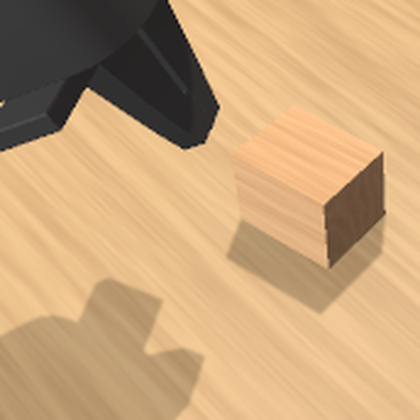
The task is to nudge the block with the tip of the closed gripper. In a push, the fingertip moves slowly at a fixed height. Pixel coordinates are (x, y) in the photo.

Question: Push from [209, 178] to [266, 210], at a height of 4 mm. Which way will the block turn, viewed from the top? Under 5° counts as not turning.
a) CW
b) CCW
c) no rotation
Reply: b
